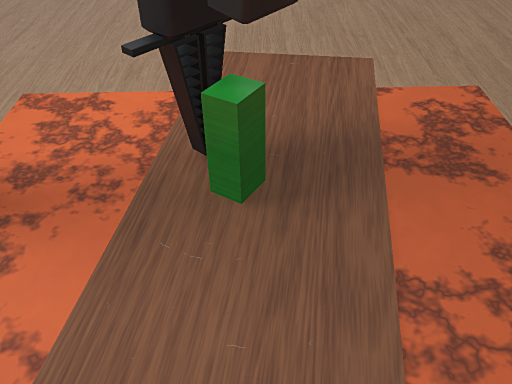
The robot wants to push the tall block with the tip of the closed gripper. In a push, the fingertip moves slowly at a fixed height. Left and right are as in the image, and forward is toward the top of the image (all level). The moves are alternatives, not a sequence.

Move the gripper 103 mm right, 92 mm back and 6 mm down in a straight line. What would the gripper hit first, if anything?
The tall block

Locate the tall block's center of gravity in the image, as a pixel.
[236, 140]

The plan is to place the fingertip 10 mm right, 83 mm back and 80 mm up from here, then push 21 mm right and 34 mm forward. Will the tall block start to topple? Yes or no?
Yes

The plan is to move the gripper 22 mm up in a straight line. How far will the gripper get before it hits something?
All the way

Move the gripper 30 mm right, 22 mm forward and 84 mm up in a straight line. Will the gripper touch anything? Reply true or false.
false
